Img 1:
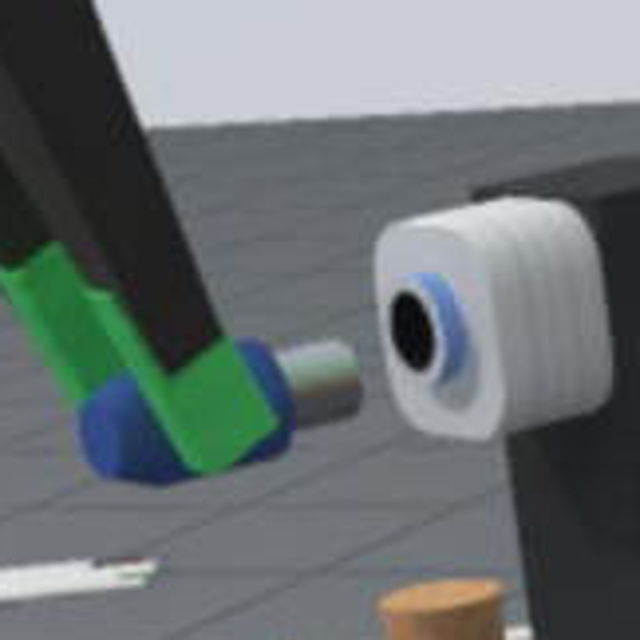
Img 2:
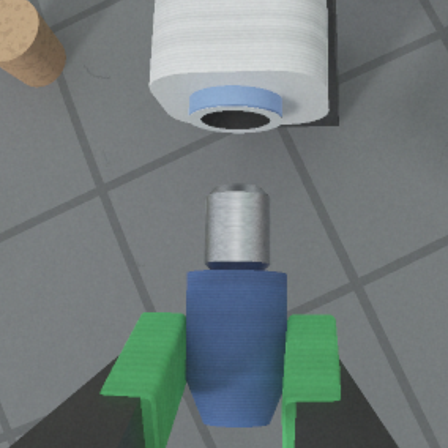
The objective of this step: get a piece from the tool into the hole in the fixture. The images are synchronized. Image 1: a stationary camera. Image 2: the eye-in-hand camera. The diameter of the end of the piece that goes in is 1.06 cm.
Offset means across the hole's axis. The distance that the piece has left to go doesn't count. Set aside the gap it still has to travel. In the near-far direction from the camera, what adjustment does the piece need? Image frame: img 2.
Move it nearer the camera.

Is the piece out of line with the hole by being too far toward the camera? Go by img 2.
No

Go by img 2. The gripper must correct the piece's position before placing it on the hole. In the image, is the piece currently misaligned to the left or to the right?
To the right
